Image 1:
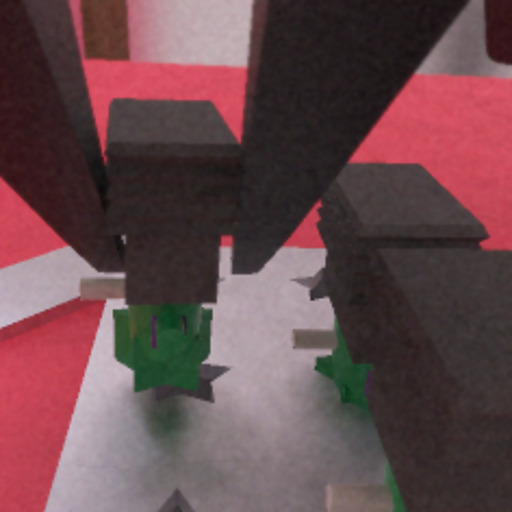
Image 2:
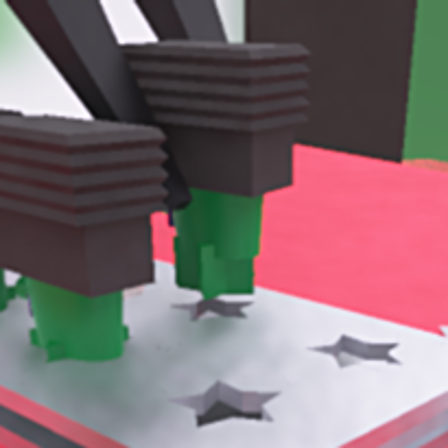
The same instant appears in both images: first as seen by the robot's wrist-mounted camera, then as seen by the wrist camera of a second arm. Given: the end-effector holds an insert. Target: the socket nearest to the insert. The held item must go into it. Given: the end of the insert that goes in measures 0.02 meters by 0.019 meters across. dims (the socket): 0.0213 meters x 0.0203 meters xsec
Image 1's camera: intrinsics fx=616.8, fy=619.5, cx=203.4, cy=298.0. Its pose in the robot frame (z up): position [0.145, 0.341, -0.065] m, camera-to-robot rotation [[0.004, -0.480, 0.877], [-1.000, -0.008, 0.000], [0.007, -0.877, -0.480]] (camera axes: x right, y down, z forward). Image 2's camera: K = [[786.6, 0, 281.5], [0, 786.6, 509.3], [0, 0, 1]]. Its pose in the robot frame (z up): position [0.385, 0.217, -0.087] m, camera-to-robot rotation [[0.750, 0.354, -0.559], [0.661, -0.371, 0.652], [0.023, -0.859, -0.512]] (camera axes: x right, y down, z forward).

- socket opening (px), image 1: [183, 376]
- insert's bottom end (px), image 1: [163, 368]
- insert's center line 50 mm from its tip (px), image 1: [168, 119]
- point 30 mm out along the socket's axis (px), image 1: [182, 245]
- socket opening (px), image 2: [214, 308]
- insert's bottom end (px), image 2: [219, 287]
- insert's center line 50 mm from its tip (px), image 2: [210, 45]
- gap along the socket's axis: 3.6 mm
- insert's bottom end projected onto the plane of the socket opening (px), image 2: [219, 302]
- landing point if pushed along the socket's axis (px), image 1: [163, 382]
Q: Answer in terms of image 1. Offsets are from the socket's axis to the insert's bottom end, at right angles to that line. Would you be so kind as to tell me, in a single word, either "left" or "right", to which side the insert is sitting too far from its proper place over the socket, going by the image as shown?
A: left
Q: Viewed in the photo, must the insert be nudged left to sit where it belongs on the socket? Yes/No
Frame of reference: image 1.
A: No
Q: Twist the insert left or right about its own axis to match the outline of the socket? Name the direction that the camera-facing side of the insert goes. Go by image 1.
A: left
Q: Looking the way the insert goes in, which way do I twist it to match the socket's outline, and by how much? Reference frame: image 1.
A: Clockwise, 7°
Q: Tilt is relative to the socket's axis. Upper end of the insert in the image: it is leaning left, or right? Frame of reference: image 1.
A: right
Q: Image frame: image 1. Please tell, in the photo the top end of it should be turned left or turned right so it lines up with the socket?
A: left
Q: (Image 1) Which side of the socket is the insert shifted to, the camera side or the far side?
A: The camera side, 2.0 mm.
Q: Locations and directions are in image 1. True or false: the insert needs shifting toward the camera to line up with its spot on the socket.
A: False
